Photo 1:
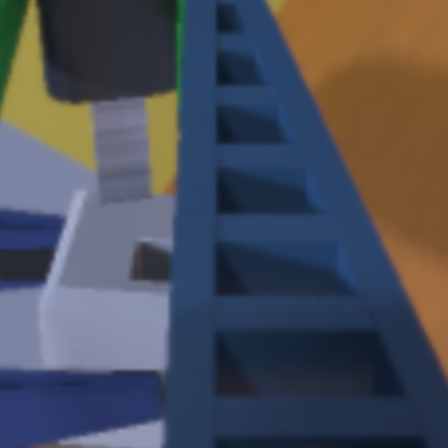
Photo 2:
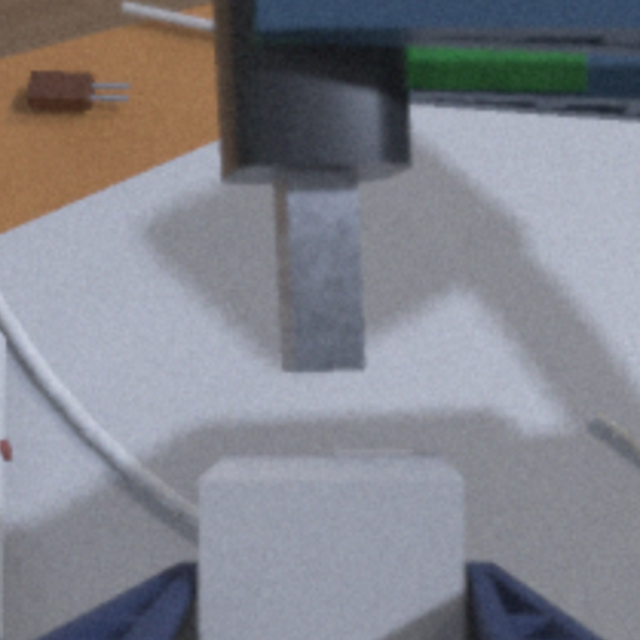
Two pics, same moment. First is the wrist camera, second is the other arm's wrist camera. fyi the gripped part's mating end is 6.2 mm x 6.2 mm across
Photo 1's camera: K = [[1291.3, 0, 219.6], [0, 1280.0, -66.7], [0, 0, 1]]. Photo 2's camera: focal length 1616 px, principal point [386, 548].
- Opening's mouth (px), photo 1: [163, 260]
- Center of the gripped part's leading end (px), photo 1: [124, 187]
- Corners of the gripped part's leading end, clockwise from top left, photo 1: [96, 175], [146, 169], [152, 198], [100, 205]
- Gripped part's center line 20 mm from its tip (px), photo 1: [112, 42]
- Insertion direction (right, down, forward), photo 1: [0.00, 0.89, 0.45]
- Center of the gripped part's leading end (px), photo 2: [323, 371]
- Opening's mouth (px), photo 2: [373, 452]
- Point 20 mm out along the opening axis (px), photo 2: [373, 229]
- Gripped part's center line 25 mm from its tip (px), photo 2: [310, 77]
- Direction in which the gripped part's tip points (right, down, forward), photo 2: [0.04, 0.99, 0.13]
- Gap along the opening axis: 7.2 mm
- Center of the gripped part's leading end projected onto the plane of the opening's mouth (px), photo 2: [323, 454]
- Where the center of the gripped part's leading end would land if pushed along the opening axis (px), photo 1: [126, 234]
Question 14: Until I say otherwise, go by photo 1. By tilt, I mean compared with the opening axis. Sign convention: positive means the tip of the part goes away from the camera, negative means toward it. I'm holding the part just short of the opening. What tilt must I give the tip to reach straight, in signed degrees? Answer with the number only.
3
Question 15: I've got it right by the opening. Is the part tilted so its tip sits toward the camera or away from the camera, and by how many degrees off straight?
Tip toward the camera, 3°
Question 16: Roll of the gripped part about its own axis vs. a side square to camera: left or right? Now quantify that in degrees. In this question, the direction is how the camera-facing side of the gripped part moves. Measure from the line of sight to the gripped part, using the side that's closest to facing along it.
Right, 3 deg
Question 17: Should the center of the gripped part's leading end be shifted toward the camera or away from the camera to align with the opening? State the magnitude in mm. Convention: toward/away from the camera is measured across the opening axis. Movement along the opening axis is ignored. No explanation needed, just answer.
Toward, 5.2 mm
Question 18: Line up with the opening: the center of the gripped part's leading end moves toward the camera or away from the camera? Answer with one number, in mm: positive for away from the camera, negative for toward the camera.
-5.2
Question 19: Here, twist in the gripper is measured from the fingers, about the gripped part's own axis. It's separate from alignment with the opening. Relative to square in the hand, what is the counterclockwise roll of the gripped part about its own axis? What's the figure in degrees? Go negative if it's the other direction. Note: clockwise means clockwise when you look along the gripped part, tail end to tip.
+9
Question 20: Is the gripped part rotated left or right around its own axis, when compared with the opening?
Right
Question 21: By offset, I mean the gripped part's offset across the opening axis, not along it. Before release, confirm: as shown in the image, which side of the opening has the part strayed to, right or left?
Left
